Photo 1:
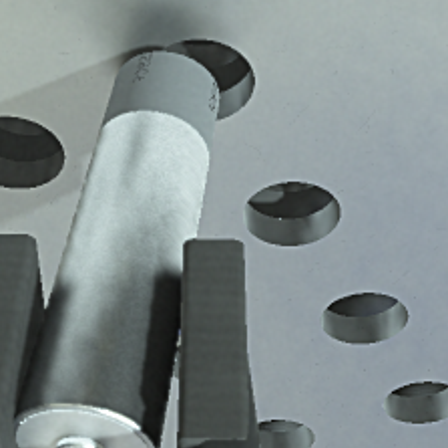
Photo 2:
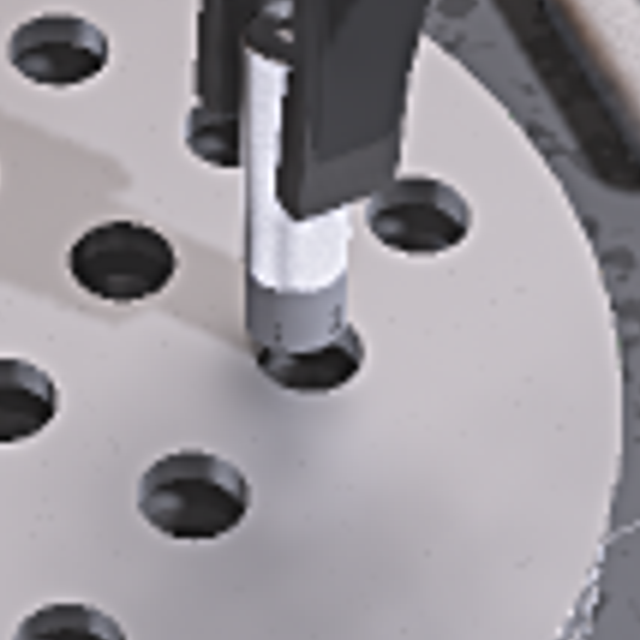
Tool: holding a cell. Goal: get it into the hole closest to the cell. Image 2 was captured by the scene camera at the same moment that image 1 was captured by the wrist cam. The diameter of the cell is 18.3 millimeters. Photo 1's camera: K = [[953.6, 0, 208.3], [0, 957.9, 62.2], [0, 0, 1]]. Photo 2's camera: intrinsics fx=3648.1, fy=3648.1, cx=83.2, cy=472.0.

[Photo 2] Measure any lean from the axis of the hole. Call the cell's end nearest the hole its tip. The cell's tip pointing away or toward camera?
toward

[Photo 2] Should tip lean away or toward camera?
away

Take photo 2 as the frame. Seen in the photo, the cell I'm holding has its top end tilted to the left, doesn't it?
Yes

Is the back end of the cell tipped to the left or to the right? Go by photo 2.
left

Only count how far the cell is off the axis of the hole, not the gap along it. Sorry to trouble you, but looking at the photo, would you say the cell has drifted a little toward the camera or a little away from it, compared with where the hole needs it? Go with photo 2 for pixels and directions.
away

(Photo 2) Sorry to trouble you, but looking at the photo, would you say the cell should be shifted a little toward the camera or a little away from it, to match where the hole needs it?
toward

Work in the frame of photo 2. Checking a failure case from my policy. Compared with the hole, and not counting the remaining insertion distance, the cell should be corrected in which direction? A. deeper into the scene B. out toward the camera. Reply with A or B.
B

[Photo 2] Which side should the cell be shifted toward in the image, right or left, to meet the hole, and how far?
Right, 2.9 mm

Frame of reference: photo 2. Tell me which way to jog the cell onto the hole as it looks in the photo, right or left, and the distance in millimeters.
Right, 2.9 millimeters

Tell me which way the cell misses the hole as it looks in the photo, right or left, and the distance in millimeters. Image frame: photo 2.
Left, 2.9 millimeters
